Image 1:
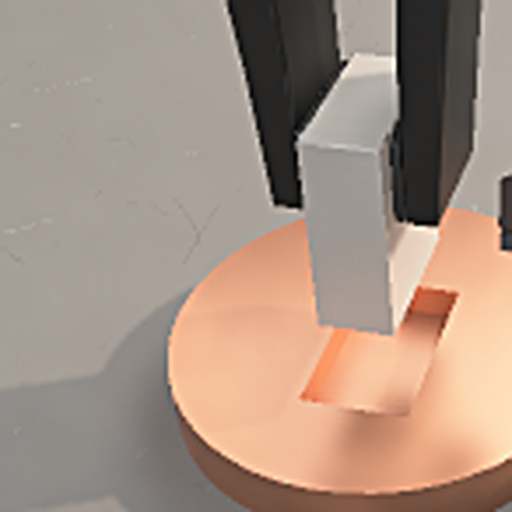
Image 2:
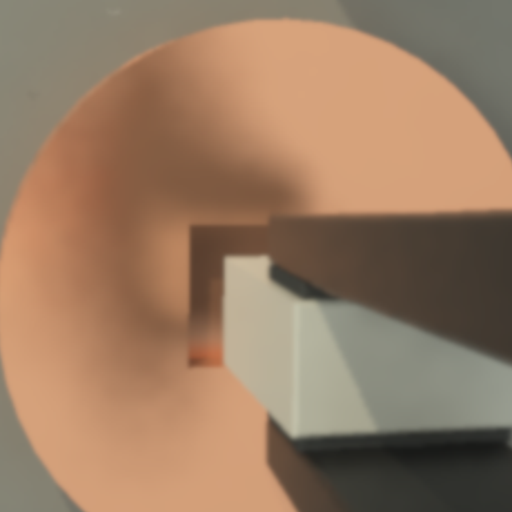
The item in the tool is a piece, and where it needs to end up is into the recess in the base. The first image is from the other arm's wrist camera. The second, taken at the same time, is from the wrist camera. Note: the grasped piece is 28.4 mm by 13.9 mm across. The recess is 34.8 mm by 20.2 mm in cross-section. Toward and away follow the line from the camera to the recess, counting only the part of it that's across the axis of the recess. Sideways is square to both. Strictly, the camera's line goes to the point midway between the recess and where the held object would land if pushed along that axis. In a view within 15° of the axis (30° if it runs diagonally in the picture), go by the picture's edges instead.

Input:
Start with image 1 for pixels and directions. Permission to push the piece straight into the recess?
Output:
Yes. It's lined up and straight, so slide it straight in.
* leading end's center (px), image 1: [381, 281]
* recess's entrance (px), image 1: [382, 343]
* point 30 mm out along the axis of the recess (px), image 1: [371, 214]
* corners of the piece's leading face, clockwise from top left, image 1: [370, 231], [436, 240], [392, 336], [321, 325]
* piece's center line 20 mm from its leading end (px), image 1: [373, 191]
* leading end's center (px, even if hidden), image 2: [328, 306]
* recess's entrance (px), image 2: [307, 293]
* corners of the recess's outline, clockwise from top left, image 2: [189, 225], [422, 222], [420, 359], [188, 368]
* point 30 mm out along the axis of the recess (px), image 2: [369, 330]
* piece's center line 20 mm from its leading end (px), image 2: [373, 333]
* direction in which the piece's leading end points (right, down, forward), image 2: [-0.23, -0.01, 0.97]
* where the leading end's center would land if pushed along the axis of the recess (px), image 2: [301, 291]
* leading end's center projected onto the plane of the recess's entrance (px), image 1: [386, 340]
